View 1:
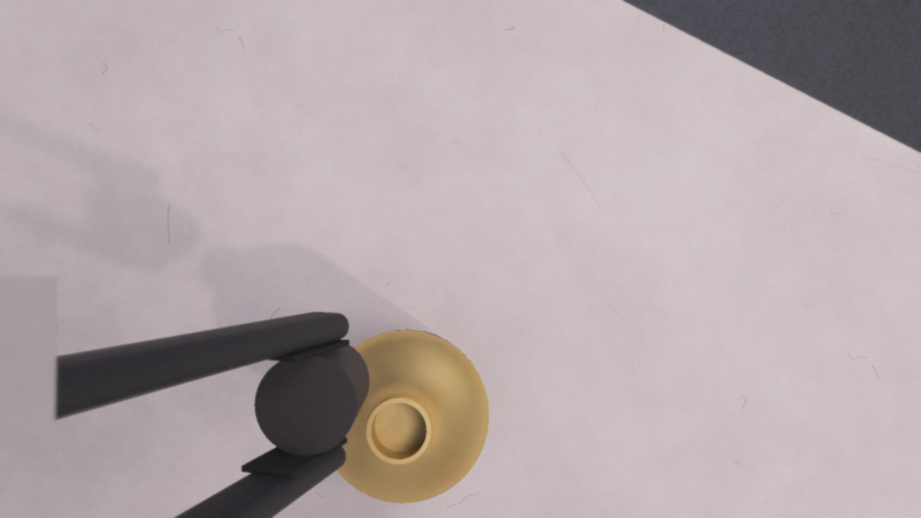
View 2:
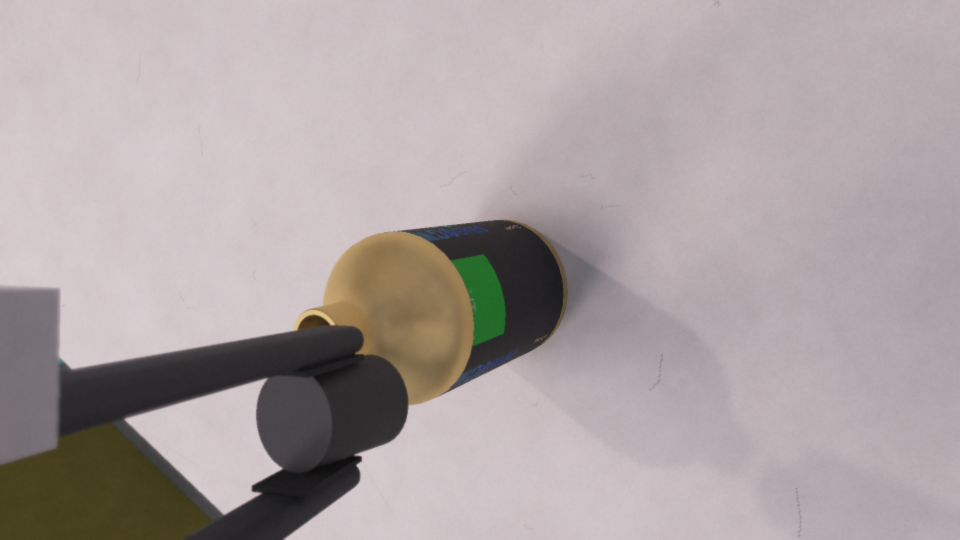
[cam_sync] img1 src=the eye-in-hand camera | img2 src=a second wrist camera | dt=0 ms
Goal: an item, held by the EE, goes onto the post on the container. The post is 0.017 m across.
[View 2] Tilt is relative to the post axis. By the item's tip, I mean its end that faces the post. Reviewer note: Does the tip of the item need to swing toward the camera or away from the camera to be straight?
The tip needs to swing 3° toward the camera.
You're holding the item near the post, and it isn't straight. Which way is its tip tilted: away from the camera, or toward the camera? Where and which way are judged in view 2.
away
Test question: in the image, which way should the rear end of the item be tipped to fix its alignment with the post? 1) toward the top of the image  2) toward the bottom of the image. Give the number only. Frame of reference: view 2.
2
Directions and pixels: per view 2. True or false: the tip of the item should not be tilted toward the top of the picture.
False
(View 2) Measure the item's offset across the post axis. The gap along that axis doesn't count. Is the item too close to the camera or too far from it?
Too close
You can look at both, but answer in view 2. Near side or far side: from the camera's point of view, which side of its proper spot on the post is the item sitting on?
Near side
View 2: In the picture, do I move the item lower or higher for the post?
Move it higher in the picture.
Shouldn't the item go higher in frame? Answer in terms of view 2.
Yes
